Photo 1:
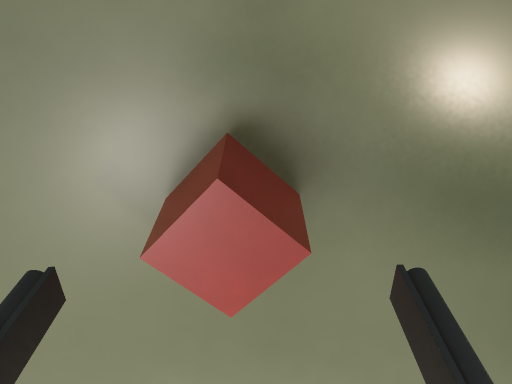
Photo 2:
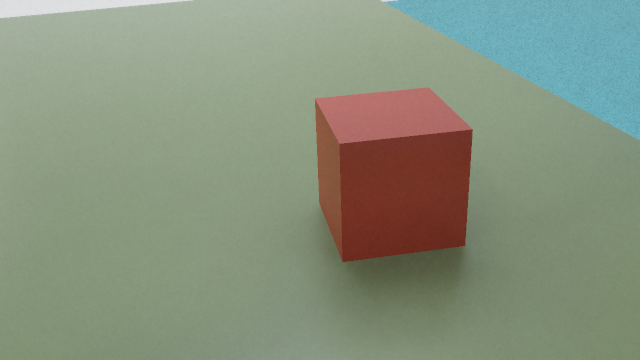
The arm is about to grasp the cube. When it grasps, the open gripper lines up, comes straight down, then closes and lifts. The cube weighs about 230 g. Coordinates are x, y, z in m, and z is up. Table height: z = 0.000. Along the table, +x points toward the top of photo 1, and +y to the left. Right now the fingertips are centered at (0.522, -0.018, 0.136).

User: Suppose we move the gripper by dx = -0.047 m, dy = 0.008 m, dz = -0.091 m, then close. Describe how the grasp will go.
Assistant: It's held firmly, and lifts cleanly.
